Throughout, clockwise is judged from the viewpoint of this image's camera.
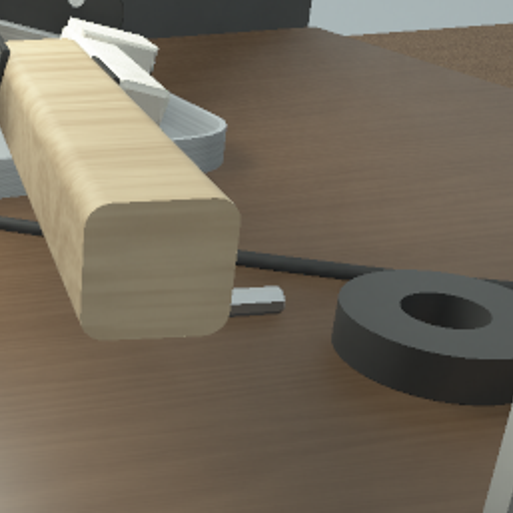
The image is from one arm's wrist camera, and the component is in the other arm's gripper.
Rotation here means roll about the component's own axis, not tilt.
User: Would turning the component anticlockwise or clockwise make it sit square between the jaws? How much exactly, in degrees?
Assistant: 17° clockwise

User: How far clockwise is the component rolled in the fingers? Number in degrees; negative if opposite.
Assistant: -17
